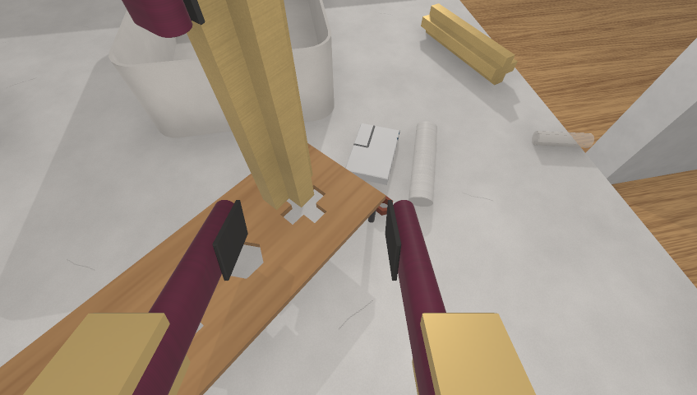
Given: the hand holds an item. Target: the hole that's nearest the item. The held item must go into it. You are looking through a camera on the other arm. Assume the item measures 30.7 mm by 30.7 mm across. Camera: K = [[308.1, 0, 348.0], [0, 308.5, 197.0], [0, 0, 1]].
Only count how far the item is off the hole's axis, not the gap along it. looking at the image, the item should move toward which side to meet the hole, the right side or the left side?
the right side
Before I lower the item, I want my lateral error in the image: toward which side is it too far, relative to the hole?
The left.
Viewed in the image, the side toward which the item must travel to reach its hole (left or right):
Right
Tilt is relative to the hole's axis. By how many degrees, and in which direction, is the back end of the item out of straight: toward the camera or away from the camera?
2°, toward the camera
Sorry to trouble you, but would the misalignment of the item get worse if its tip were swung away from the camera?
Yes
